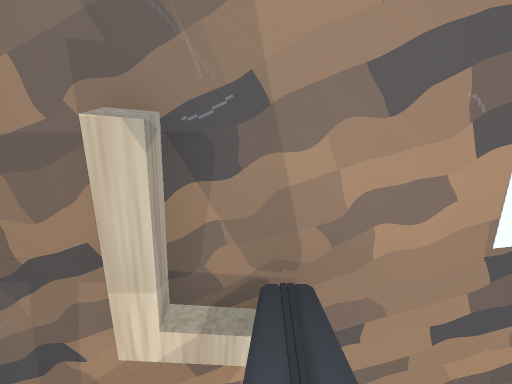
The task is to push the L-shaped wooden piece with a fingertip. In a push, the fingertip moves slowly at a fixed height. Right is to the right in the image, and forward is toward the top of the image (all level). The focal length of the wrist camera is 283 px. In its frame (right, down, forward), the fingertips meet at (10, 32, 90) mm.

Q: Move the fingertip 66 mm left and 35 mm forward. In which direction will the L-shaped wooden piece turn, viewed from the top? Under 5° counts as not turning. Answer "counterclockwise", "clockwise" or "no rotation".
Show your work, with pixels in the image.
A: The push goes from (285, 291) to (44, 191).
In the image, it goes mostly left.
The center of mass is at (168, 282).
The push's line passes above the center of mass.
Pushing left, above the center of mass, turns it counterclockwise.
Answer: counterclockwise
